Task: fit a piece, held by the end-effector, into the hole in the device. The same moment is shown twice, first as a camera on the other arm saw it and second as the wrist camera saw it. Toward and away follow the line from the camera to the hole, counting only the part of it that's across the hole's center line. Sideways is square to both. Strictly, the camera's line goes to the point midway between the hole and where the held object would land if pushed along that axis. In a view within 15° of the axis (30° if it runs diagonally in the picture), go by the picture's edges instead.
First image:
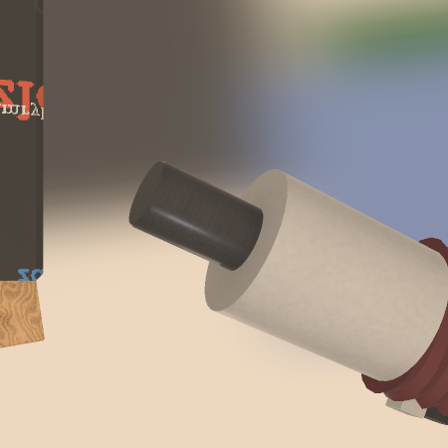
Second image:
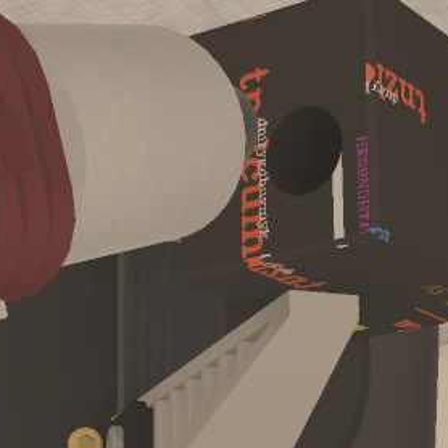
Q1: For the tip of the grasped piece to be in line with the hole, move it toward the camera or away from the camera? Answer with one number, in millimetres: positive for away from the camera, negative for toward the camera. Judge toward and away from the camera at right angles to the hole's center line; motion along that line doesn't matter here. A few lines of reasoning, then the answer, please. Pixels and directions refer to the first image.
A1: The first image: leading end at [145, 192], hole at [32, 179]
The second image: leading end at [221, 126], hole at [303, 150]
Let g be the gap along the axis, d the offset away from the first image's camera, and s the offset downward in the first image
s ≈ 1.2 mm
In the first image it looks 12.3 mm out along the axis: 1.0 g - 0.06 d = 12.3
In the second image it looks 1.6 mm across the axis (down is positive): -0.62 d + 0.78 s = 1.6
Solving: g = 12.2 mm, d = -1.1 mm
Answer: 1.1
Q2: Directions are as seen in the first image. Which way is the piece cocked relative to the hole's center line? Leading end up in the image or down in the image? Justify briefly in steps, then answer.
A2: Leading end at [145, 192]
30 mm back along its center line: [355, 291]
If it were straight, that would be at [384, 198]
The difference has a component of 93.5 px down in the image
At about 7.75 px/mm, that's 93.5 / 7.75 = 12.1 mm
Its tail end leans asin(12.1 / 30) = 24° that way, so its leading end points up in the image
Answer: up
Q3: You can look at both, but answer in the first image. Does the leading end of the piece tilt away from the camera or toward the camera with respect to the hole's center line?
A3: toward
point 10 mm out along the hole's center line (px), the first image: [124, 181]
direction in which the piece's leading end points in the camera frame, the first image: [-0.79, -0.39, -0.47]
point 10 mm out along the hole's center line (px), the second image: [243, 119]
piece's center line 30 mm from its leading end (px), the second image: [38, 146]
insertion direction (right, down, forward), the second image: [0.45, 0.16, 0.88]
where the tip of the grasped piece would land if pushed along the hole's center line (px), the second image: [295, 164]
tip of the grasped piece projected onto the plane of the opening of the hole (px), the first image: [33, 189]
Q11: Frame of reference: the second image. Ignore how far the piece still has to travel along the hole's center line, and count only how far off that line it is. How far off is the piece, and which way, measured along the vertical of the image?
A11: 1.6 mm toward the bottom
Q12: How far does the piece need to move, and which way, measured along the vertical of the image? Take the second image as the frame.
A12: 1.6 mm toward the top
